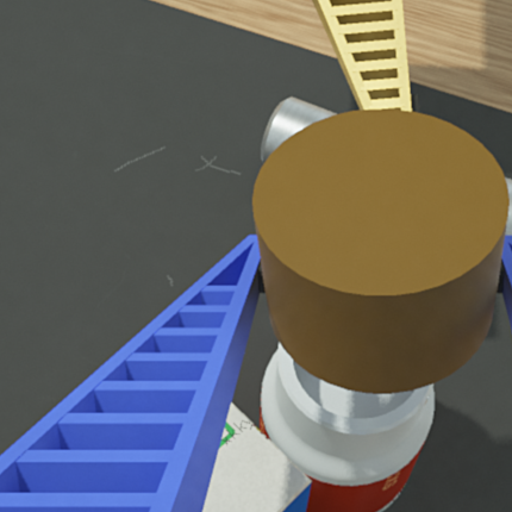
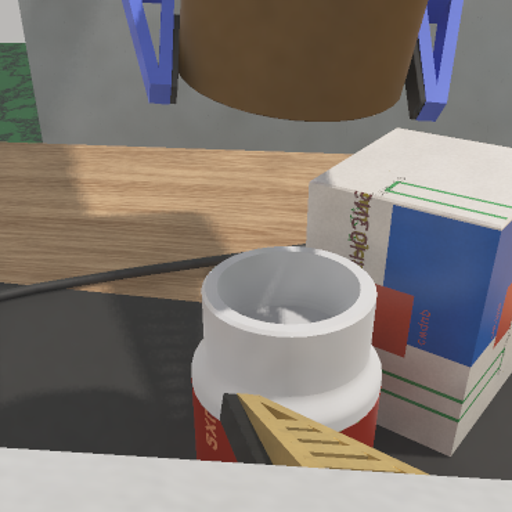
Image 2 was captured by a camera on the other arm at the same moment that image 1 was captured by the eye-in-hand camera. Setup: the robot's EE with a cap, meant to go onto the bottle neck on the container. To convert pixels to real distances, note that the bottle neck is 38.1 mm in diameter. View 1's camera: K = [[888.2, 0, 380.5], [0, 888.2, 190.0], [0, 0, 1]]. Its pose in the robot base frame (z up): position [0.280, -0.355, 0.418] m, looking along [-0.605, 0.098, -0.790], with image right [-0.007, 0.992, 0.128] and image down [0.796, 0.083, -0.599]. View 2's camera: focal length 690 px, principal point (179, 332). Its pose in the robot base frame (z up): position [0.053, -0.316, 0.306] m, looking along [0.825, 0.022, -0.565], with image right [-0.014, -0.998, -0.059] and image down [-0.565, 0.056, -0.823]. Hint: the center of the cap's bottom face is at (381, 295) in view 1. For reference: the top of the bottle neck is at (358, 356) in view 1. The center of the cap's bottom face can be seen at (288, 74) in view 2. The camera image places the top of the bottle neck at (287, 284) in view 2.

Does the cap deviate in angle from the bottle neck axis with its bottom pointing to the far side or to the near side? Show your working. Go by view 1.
If it were straight, the cap would be seen about 31° from end-on
It's seen about 37° from end-on
Its back end leans 37 - 31 = 6° to the far side, so its bottom points to the near side
So: Near side

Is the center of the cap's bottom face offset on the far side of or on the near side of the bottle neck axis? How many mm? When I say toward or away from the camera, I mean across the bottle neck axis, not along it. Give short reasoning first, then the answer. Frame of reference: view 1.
View 1: bottom at (381, 295), bottle neck at (358, 356)
View 2: bottom at (288, 74), bottle neck at (287, 284)
Let g be the gap along the axis, d the offset away from view 1's camera, and s the offset to the right in view 1
s ≈ 1.7 mm
In view 1 it looks 12.2 mm out along the axis: 0.46 g + 0.89 d - 0.01 s = 12.2
In view 2 it looks 40.8 mm out along the axis: 0.86 g - 0.51 d + 0.02 s = 40.8
Solving: g = 42.5 mm, d = -8.2 mm
So: 8.2 mm to the near side

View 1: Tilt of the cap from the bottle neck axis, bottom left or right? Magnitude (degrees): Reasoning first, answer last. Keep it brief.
Bottom at (381, 295)
20 mm back along its center line: (381, 227)
If it were straight, that would be at (395, 238)
The difference has a component of 16.8 px left
At about 5.65 px/mm, that's 16.8 / 5.65 = 3.0 mm
Its back end leans asin(3.0 / 20) = 9° that way, so its bottom points right
So: 9° right
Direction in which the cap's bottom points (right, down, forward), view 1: [0.00, 0.69, 0.72]
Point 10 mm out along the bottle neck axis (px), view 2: (289, 244)
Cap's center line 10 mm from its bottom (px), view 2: (297, 20)
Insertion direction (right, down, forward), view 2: [0.06, 0.82, 0.56]
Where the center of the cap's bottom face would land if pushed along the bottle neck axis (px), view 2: (282, 266)
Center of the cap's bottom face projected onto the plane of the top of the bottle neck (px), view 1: (357, 388)
